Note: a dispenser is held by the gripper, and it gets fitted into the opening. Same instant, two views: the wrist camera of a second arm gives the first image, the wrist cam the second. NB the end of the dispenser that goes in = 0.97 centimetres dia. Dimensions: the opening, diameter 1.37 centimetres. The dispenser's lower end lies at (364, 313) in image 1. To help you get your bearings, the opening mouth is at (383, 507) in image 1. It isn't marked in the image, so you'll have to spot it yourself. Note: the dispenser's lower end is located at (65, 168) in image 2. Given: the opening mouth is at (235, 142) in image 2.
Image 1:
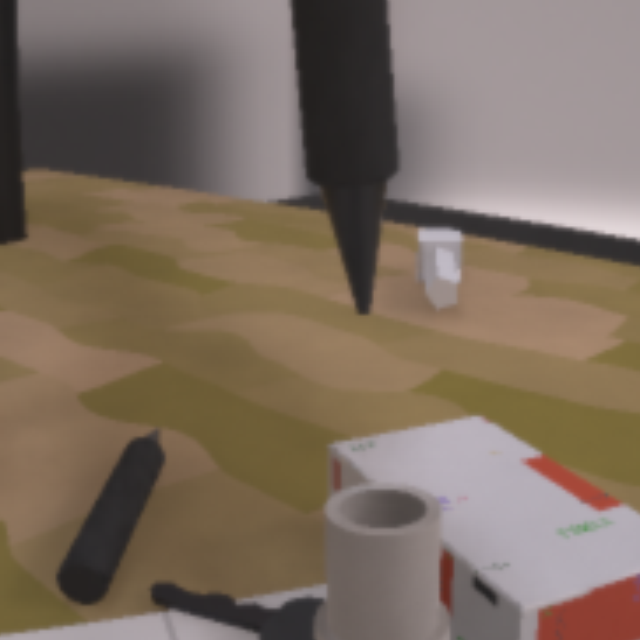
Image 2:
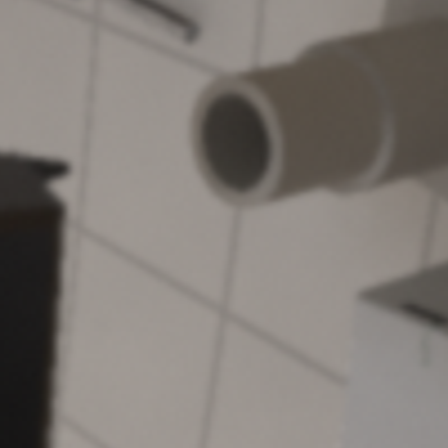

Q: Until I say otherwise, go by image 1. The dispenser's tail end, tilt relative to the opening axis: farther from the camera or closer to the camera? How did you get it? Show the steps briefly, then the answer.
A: If it were straight, the dispenser would be seen about 74° from end-on
It's seen about 72° from end-on
Its tail end leans 74 - 72 = 2° closer to the camera, so its tip points farther from the camera
So: closer
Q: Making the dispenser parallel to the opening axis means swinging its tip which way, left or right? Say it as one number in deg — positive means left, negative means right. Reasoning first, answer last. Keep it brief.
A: Tip at (364, 313)
30 mm back along its center line: (347, 107)
If it were straight, that would be at (364, 106)
The difference has a component of 16.8 px left
At about 7.26 px/mm, that's 16.8 / 7.26 = 2.3 mm
Its tail end leans asin(2.3 / 30) = 4° that way, so its tip points right
So: 4
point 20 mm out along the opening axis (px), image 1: (384, 388)
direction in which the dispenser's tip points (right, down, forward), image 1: [0.07, 0.93, 0.35]
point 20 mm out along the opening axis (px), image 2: (126, 168)
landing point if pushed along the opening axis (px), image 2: (244, 127)
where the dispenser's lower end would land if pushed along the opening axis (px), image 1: (364, 506)
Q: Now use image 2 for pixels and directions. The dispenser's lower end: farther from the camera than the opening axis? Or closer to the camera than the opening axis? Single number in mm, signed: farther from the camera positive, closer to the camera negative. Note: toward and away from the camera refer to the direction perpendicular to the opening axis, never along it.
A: -2.5
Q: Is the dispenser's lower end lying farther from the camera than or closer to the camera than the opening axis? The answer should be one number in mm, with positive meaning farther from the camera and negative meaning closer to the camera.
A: -2.5
